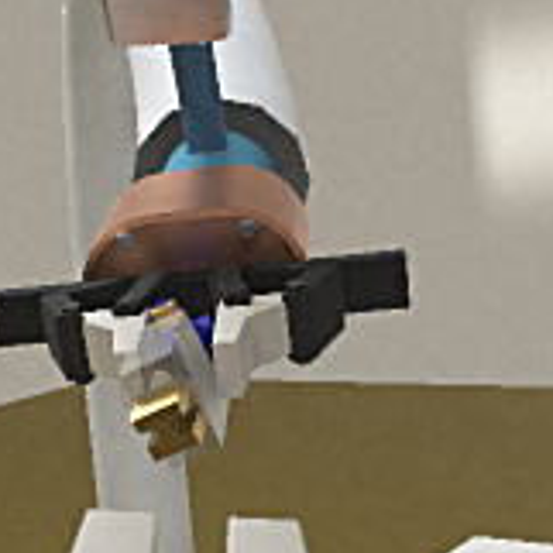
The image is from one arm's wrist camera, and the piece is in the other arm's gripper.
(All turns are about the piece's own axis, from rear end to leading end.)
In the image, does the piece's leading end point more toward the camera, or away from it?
Toward
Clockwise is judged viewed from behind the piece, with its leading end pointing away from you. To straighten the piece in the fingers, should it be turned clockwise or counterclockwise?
Counterclockwise
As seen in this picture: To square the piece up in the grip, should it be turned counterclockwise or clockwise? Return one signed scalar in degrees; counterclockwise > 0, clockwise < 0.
-20
